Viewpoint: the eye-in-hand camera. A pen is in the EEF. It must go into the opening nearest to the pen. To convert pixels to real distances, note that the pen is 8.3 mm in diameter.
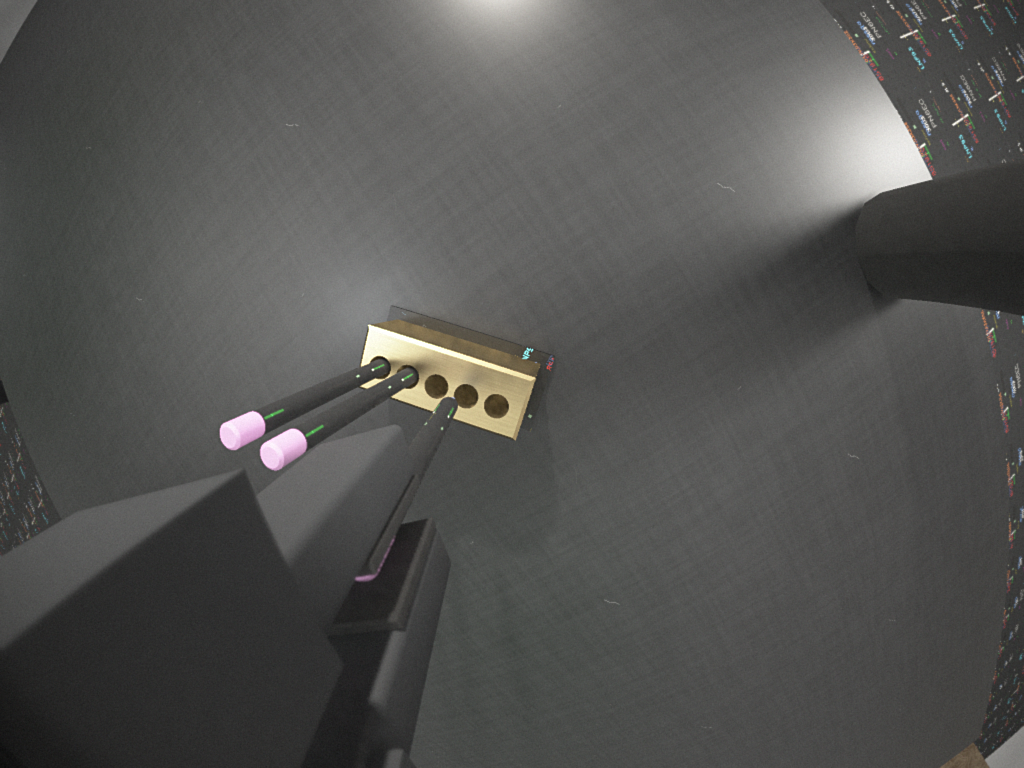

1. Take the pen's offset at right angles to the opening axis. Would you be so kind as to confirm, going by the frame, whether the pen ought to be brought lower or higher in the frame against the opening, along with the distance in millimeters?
Lower, 1.3 mm
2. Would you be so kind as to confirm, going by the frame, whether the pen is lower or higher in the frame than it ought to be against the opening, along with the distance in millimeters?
Higher, 1.3 mm
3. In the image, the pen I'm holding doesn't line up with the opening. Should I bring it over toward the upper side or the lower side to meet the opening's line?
lower
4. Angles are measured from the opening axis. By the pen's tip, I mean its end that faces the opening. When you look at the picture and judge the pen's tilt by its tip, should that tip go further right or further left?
The tip should go further right.
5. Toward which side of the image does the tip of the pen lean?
Left
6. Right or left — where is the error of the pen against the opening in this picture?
Left
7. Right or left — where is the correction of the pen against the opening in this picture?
Right
